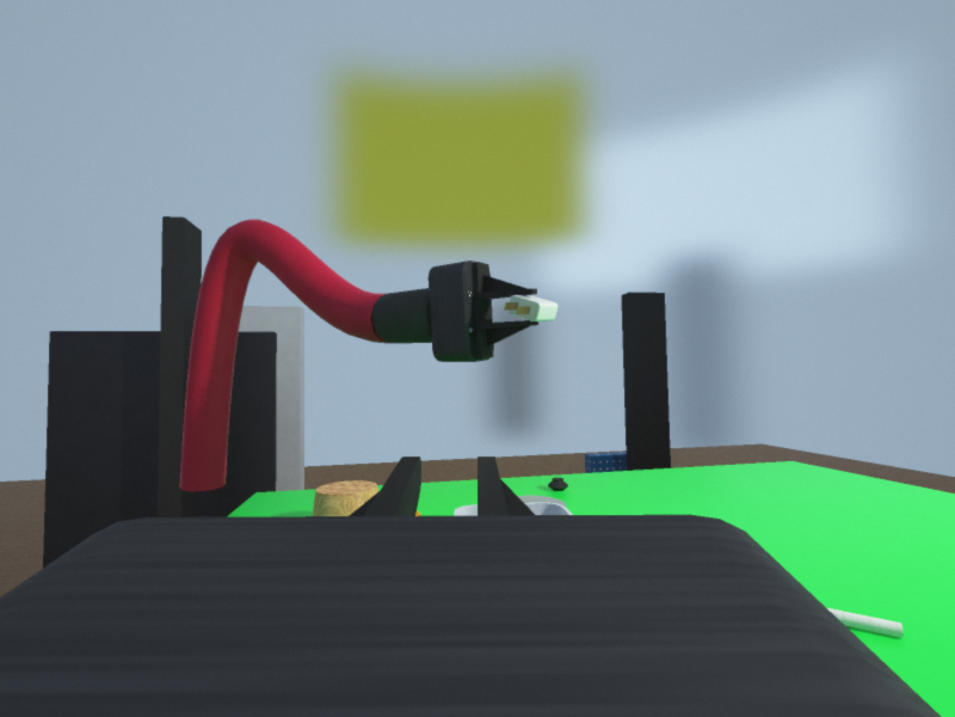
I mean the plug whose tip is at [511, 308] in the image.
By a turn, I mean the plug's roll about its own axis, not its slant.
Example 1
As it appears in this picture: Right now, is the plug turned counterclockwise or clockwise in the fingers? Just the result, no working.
Clockwise
